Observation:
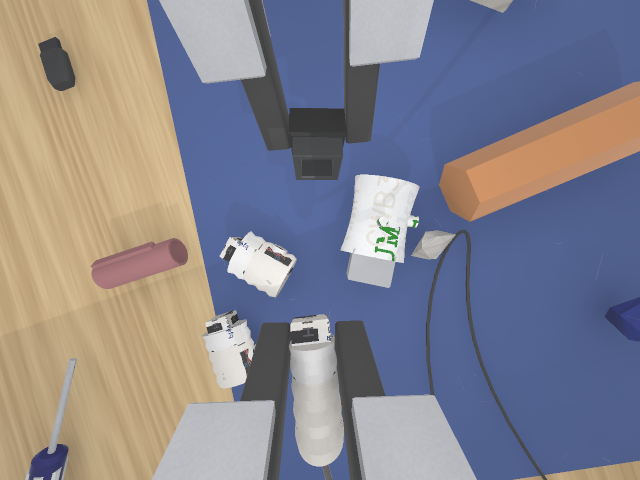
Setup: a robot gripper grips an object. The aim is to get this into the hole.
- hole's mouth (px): (317, 169)
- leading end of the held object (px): (309, 318)
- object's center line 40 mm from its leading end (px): (319, 425)
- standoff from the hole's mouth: 6.73 cm
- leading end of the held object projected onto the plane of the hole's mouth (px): (309, 169)

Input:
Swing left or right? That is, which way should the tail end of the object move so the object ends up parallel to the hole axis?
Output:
left

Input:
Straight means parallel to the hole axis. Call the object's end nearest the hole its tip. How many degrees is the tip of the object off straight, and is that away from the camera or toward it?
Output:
3.4°, toward the camera
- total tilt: 6.1°
